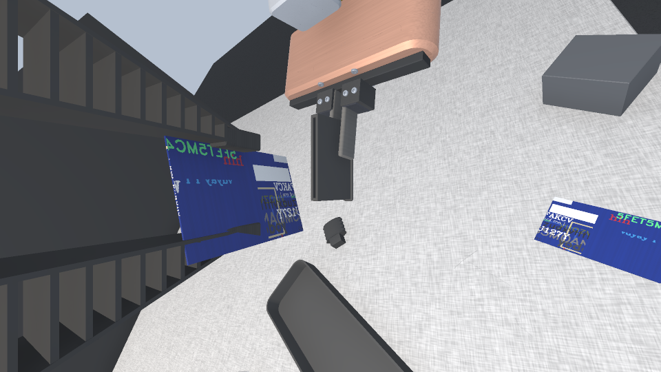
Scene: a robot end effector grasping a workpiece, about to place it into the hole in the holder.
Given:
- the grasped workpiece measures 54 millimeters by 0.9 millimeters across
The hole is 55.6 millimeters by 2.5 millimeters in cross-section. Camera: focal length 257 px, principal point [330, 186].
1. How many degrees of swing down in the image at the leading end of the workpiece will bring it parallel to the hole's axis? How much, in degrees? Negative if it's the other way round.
-1
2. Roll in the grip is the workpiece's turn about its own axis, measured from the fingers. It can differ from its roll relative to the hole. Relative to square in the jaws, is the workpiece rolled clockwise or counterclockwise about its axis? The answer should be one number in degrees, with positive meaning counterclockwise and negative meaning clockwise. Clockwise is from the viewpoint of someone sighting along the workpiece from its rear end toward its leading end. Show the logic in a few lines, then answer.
Across its leading end, its midline runs from [286, 158] to [302, 228]
Square in the fingers, that would run from [294, 157] to [294, 229]
So it's rolled about 16° counterclockwise
=> 16
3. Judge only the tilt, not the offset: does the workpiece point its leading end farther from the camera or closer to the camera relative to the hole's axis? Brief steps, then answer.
If it were straight, the workpiece would be seen about 51° from end-on
It's seen about 33° from end-on
Its rear end leans 51 - 33 = 18° closer to the camera, so its leading end points farther from the camera
=> Farther
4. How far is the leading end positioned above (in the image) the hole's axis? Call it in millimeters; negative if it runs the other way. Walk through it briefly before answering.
Leading end at [294, 193], hole at [314, 157]
Gap along the axis ≈ 6.8 mm
Pushed straight in, it lands at [301, 193]
Its miss has a component of 36.0 px down in the image
Scale that way ≈ 1.41 px/mm
Offset = 36.0 / 1.41 = 25.5 mm
=> -25.5
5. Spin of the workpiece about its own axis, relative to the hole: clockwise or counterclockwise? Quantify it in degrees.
16° counterclockwise
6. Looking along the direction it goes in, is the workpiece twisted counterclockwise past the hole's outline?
Yes.
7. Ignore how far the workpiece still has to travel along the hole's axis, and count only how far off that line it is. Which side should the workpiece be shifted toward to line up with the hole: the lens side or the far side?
the lens side
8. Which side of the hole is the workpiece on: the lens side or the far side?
the far side
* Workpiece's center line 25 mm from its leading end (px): [271, 194]
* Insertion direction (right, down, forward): [0.69, 0.00, 0.73]
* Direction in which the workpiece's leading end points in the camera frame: [0.43, 0.00, 0.90]
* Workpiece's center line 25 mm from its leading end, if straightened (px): [263, 194]
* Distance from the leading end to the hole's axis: 28.0 mm
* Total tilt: 18°
